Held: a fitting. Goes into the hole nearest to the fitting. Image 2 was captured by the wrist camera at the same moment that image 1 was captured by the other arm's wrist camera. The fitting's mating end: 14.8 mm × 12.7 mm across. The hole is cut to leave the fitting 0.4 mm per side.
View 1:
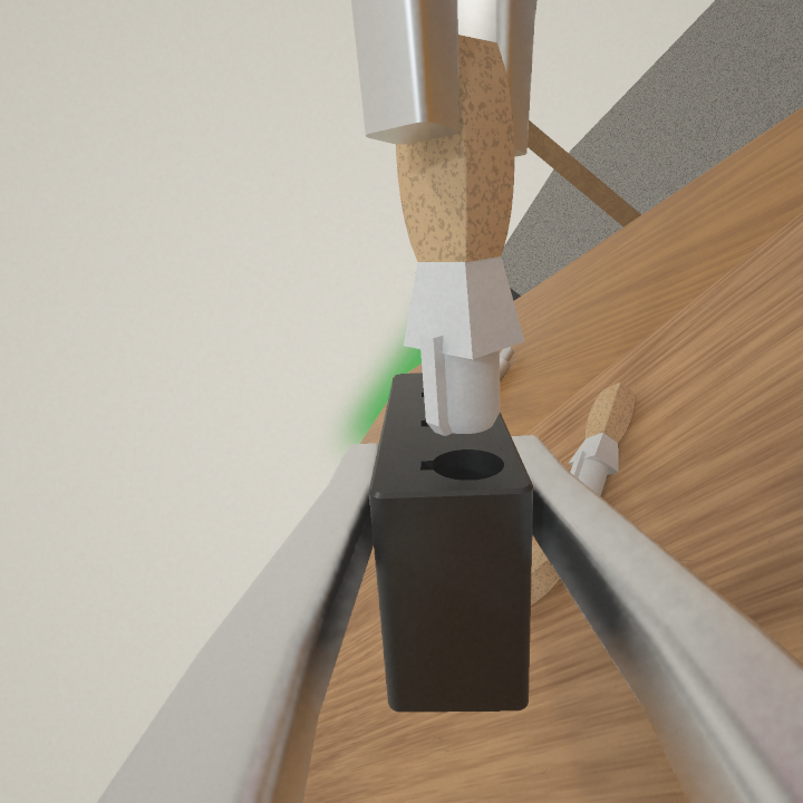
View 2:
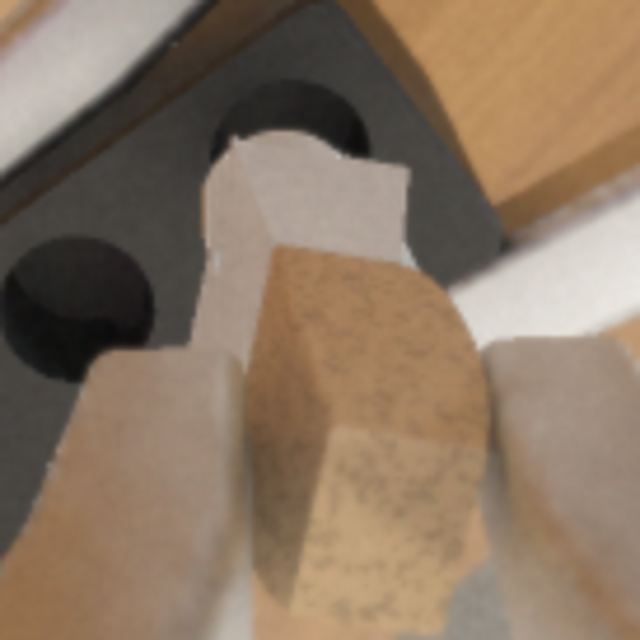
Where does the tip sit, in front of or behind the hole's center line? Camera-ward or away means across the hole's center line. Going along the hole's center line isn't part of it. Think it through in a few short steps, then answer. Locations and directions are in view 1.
View 1: tip at (465,422), hole at (467,463)
View 2: tip at (276,198), hole at (291,157)
Let g be the gap along the axis, d the offset away from view 1's camera, and s the offset to the right in view 1
s ≈ -0.1 mm
In view 1 it looks 7.6 mm out along the axis: 0.91 g + 0.43 d = 7.6
In view 2 it looks -1.8 mm across the axis (right is positive): -0.94 d - 0.34 s = -1.8
Solving: g = 7.4 mm, d = 2.0 mm
Answer: behind

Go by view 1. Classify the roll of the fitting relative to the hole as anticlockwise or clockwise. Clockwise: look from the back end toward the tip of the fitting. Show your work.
Across its tip, its midline runs from (446,416) to (486,429)
Matched to the hole, that would run from (463,413) to (468,433)
So it's rolled about 42° anticlockwise
Answer: anticlockwise

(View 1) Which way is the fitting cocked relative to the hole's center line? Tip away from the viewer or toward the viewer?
away

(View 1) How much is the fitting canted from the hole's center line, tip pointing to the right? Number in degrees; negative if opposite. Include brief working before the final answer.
Tip at (465,422)
30 mm back along its center line: (458,256)
If it were straight, that would be at (462,256)
The difference has a component of 3.7 px to the left
At about 6.02 px/mm, that's 3.7 / 6.02 = 0.6 mm
Its back end leans asin(0.6 / 30) = 1° that way, so its tip points to the right
Answer: +1
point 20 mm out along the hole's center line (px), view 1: (465,359)
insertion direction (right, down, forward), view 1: [0.06, 0.95, 0.31]
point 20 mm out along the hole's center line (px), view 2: (307,235)
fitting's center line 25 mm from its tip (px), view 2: (313,308)
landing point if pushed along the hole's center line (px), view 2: (271,170)
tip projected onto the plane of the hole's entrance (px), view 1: (466,459)

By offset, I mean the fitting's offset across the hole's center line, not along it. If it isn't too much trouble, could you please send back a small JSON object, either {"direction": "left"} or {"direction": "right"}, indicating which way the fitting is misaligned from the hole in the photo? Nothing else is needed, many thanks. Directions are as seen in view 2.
{"direction": "left"}

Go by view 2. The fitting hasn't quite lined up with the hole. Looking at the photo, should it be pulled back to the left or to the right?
It should be pulled back to the right.
